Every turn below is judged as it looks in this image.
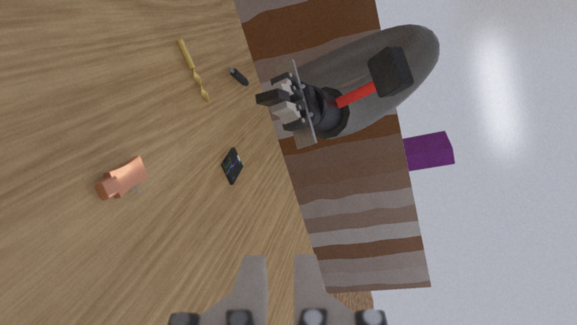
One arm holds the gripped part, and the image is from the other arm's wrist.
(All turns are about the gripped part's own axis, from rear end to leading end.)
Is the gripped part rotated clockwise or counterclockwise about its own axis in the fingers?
clockwise
